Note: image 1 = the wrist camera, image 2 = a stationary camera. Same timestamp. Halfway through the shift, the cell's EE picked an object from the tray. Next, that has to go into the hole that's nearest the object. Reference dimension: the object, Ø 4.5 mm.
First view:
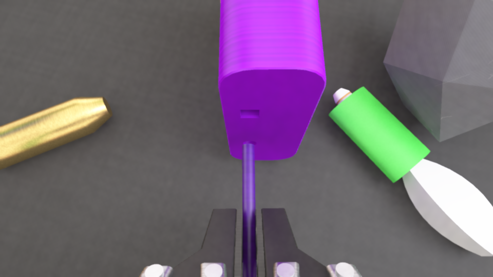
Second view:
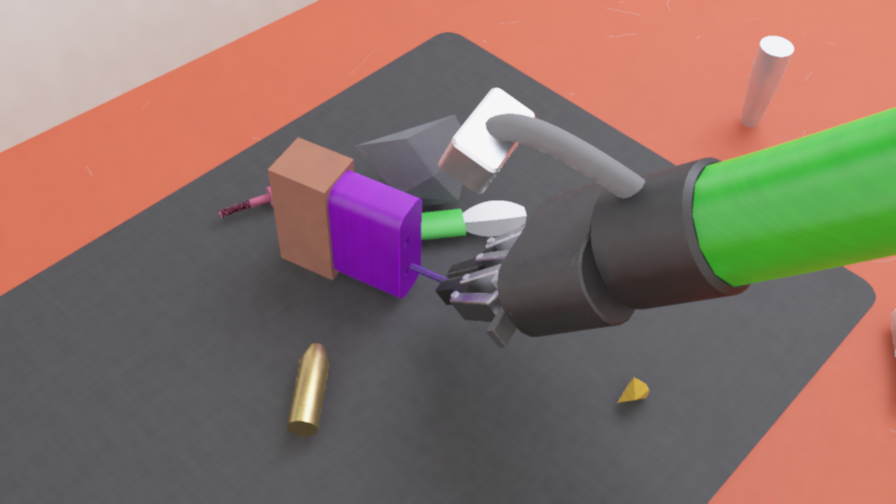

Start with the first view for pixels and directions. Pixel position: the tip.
(248, 145)
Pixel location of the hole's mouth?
(249, 143)
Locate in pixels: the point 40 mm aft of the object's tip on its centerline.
(249, 261)
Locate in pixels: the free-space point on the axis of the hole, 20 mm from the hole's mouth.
(250, 193)
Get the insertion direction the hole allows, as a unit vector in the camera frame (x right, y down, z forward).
[-0.01, -0.94, 0.35]
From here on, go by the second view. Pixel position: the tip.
(411, 266)
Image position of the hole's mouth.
(406, 271)
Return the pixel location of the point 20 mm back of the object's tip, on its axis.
(439, 278)
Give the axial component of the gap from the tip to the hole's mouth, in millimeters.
3.9 mm
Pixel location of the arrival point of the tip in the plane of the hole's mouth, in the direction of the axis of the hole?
(405, 264)
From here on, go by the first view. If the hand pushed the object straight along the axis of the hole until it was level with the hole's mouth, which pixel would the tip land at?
(248, 135)
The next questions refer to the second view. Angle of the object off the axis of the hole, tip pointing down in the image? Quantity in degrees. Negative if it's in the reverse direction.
0
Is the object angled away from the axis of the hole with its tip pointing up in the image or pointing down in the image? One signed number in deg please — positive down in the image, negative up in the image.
0
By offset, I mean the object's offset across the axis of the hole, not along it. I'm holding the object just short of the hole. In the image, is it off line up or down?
up
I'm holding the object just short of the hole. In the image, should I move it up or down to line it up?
down
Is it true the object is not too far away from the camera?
Yes
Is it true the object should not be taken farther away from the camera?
No
